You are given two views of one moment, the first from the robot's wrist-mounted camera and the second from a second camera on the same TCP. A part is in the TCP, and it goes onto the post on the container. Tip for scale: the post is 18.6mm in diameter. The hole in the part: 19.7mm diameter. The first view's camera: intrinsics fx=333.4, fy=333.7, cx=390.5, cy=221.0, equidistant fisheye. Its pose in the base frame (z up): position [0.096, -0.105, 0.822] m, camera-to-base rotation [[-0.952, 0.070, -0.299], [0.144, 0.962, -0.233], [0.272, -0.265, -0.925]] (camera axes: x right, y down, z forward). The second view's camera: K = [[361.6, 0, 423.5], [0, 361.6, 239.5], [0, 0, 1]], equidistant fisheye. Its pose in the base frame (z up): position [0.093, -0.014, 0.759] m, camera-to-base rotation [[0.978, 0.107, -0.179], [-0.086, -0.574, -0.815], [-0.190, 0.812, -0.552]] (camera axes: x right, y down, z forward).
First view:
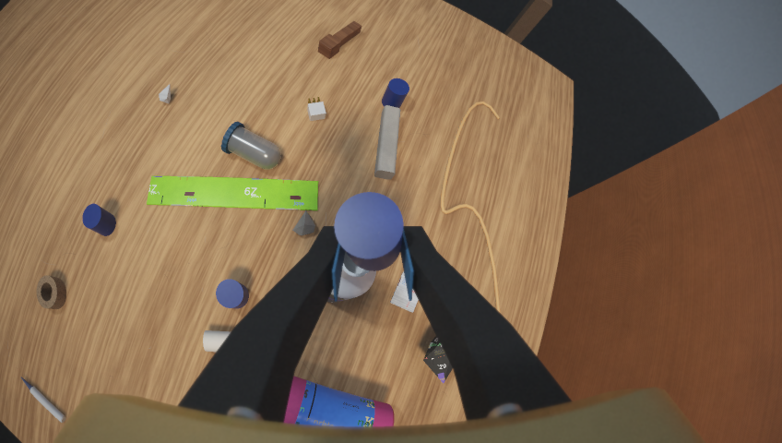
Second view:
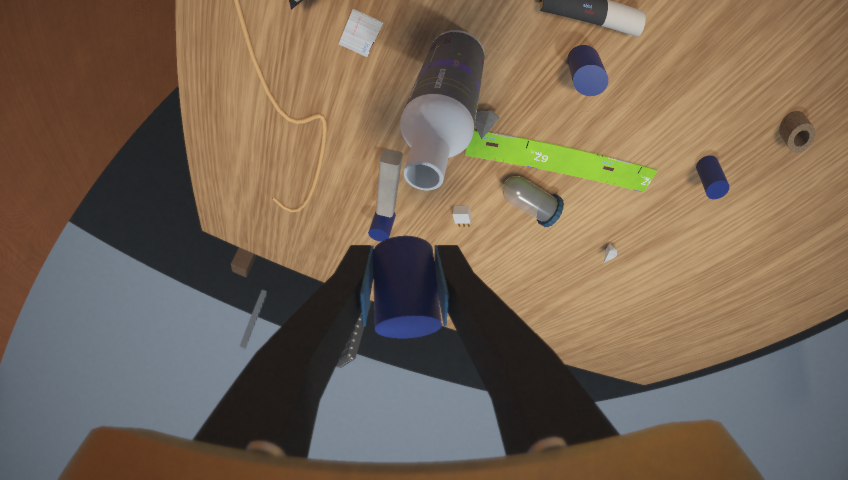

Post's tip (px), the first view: [357, 259]
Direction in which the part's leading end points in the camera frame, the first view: [0.01, 0.28, 0.96]
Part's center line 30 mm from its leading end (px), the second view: [408, 325]
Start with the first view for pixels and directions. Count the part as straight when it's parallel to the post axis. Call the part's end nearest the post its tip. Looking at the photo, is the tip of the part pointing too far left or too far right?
It's pointing too far right.
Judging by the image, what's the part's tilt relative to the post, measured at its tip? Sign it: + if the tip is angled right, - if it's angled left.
16.2°
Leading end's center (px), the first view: [373, 244]
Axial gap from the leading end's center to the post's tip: 40.5 mm
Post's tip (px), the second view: [423, 176]
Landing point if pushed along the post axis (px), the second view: [422, 177]
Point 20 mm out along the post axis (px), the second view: [413, 210]
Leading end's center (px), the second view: [402, 252]
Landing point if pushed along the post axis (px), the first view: [357, 259]
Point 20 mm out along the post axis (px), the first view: [364, 253]
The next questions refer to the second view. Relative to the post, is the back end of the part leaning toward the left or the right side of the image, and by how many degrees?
Toward the right side, 16.1 degrees
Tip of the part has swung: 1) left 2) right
1
